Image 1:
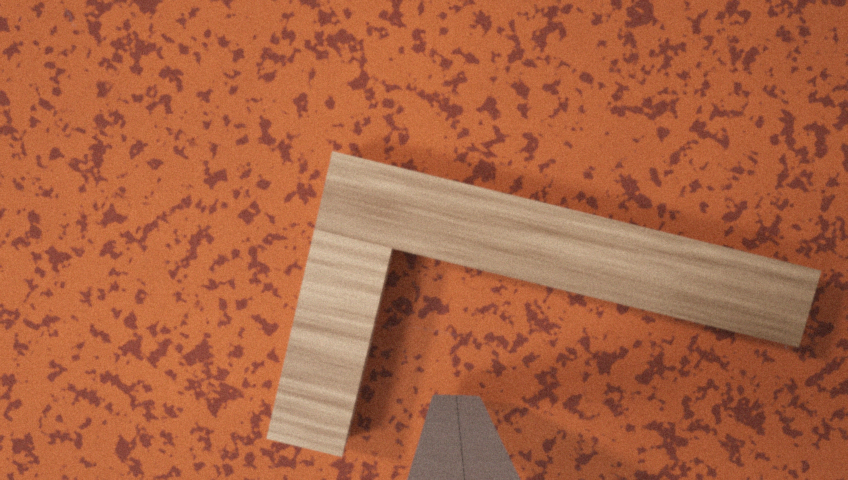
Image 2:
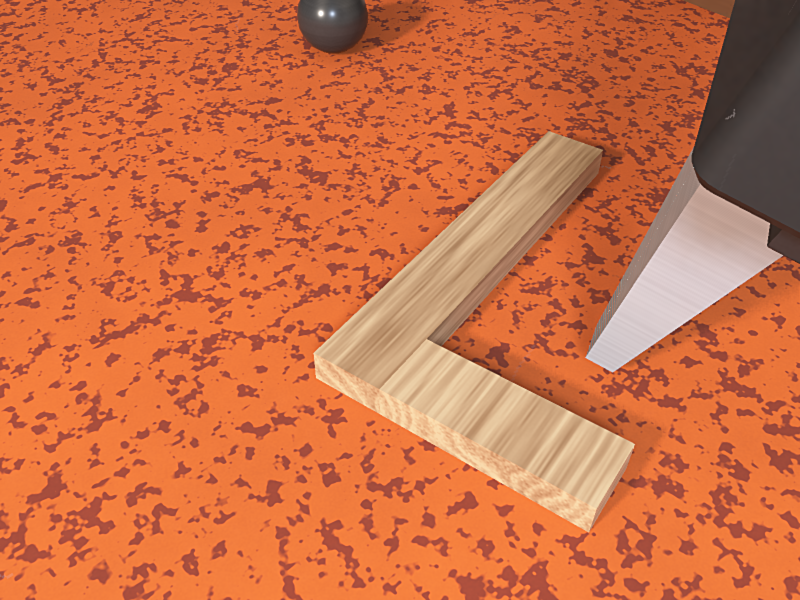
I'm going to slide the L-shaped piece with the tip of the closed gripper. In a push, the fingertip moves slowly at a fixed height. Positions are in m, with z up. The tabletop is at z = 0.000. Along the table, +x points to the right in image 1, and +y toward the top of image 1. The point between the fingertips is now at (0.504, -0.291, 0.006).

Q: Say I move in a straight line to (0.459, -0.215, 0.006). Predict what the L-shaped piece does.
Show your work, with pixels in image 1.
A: The push goes from (455, 404) to (306, 156).
In image 1, it goes mostly up.
The center of mass is at (490, 276).
The push's line passes left of the center of mass.
Pushing up, left of the center of mass, turns it clockwise.
Answer: It slides, and turns clockwise by about 30° (seen from above).

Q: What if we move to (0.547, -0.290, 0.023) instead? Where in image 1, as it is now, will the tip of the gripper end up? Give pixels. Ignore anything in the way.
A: (621, 427)
